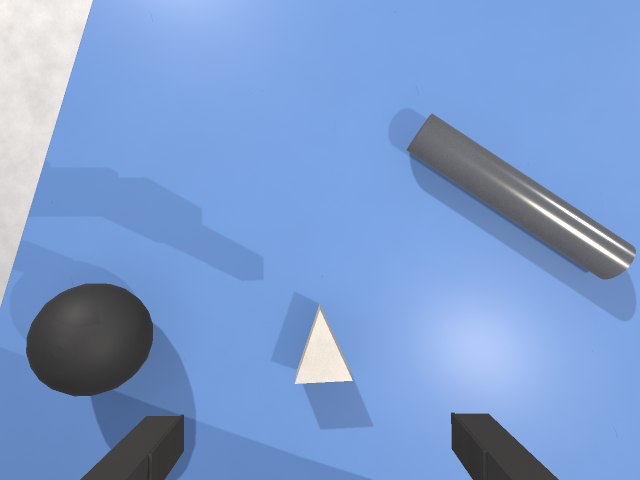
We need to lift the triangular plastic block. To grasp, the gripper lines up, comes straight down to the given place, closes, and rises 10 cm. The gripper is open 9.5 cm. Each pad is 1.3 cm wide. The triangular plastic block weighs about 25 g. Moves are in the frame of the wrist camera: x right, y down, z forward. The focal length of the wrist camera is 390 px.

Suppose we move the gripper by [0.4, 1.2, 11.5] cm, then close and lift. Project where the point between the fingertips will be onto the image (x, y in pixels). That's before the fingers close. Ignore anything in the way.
[325, 362]

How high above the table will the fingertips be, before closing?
3.5 cm

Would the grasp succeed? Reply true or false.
false

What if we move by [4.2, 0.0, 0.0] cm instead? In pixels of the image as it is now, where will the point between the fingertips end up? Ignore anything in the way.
[436, 431]

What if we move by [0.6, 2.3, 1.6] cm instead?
[332, 471]

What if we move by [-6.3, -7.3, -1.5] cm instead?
[120, 225]

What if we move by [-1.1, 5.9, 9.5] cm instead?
[299, 451]
